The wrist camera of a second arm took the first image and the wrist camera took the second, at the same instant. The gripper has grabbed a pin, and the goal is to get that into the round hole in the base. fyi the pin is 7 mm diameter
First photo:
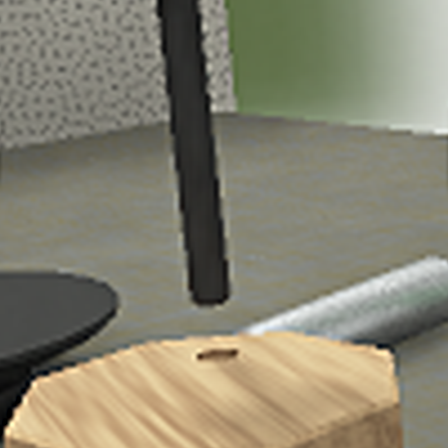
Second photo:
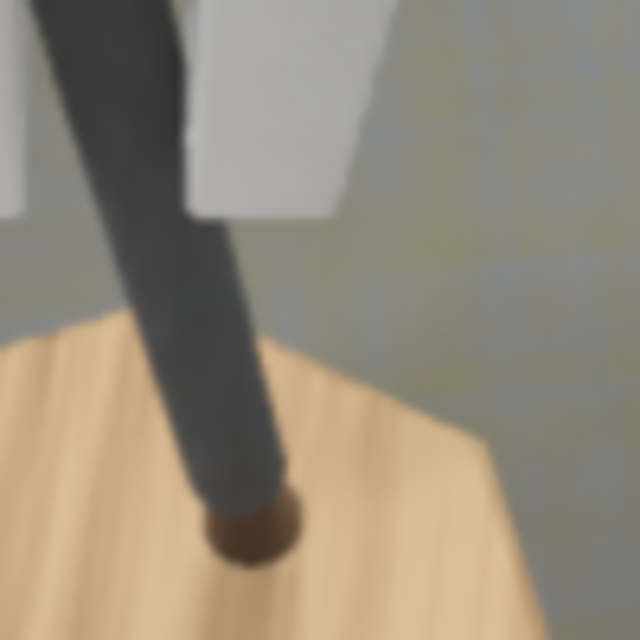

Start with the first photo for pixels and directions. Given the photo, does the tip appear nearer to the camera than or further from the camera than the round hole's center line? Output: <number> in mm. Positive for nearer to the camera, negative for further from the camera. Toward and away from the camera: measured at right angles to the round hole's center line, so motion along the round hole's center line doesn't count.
0
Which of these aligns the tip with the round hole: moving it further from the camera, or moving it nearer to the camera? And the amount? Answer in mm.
0 mm
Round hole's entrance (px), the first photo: (217, 355)
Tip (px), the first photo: (211, 302)
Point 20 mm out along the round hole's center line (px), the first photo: (205, 241)
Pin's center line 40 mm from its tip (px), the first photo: (185, 67)
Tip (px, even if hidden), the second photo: (237, 471)
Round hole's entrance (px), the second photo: (252, 519)
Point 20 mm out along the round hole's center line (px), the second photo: (221, 413)
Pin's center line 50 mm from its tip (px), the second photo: (141, 142)
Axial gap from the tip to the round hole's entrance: 9 mm
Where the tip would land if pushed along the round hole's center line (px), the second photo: (251, 519)
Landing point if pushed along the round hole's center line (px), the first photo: (217, 355)
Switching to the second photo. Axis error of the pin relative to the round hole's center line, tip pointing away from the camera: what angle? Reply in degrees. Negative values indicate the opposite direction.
0
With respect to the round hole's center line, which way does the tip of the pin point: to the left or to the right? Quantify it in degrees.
0 degrees
